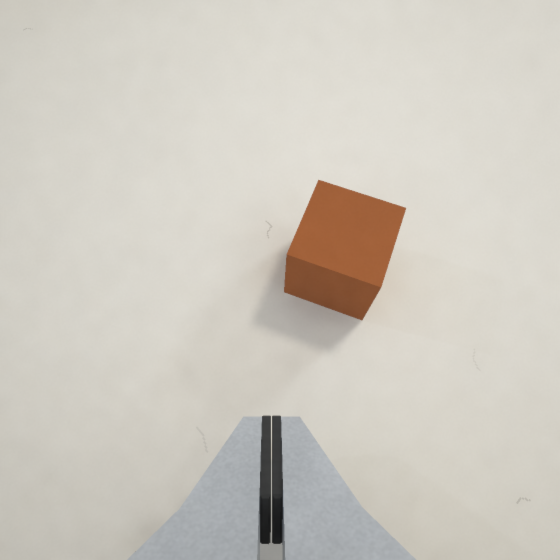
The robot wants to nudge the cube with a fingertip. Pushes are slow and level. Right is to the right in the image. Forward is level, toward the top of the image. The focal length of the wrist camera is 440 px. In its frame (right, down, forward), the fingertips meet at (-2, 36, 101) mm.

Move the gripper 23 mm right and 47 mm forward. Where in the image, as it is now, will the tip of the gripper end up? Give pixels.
(355, 253)

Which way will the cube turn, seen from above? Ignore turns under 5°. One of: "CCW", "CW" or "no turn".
CCW
